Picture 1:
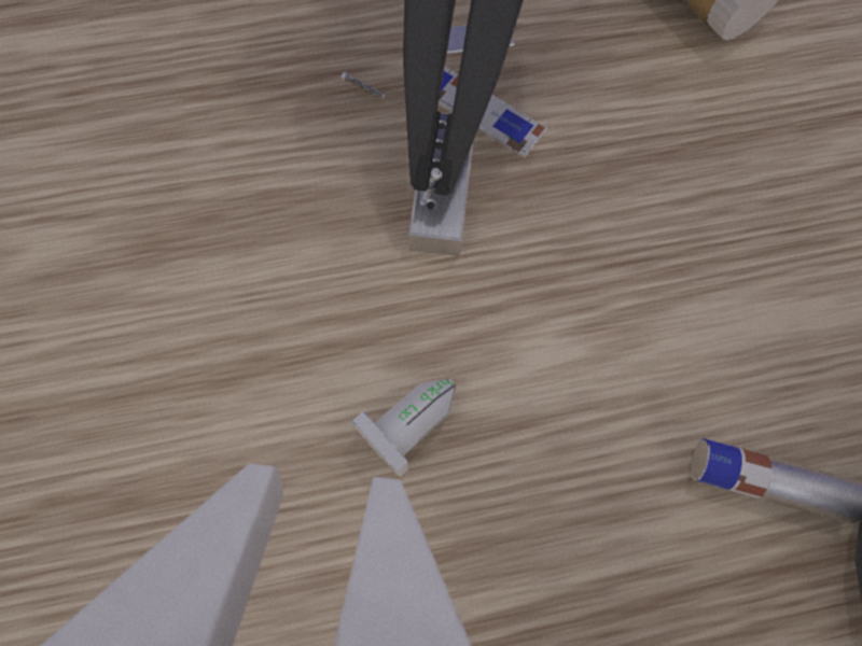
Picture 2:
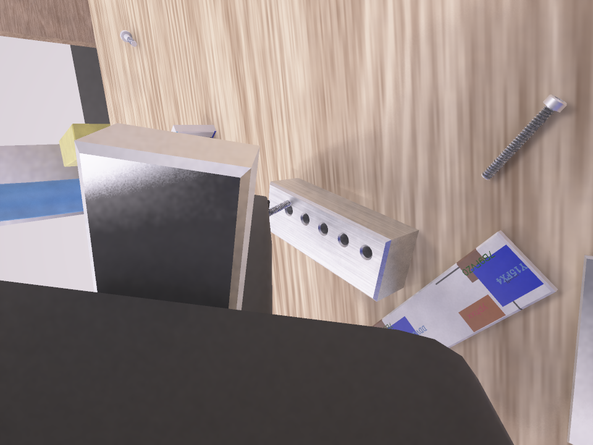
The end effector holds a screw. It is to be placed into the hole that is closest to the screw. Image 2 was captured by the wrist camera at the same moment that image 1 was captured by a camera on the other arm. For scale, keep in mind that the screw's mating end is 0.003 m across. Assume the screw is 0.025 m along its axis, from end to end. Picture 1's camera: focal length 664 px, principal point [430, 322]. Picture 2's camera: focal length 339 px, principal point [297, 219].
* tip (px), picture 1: [422, 202]
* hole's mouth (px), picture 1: [430, 204]
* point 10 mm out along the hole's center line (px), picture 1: [430, 193]
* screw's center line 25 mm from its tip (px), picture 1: [436, 172]
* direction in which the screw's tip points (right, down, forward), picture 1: [-0.25, 0.35, 0.90]
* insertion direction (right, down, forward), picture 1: [-0.01, 0.32, 0.95]
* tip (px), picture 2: [289, 202]
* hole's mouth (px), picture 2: [288, 210]
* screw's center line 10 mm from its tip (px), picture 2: [271, 211]
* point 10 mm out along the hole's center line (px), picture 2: [270, 213]
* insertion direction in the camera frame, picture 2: [0.76, -0.17, 0.62]
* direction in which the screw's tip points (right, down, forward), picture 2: [0.72, -0.40, 0.56]
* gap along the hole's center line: 0.5 mm
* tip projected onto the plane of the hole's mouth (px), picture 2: [289, 202]
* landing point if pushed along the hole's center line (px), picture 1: [422, 203]

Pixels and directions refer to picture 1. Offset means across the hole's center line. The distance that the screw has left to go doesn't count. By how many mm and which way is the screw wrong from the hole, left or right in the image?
3.6 mm left

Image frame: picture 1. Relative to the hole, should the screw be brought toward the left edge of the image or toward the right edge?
It should be brought toward the right edge.

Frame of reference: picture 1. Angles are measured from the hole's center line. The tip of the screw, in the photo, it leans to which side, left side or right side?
left

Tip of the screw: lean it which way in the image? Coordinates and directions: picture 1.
Right

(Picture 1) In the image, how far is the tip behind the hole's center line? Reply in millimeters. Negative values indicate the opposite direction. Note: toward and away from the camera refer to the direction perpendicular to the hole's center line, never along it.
+0.7
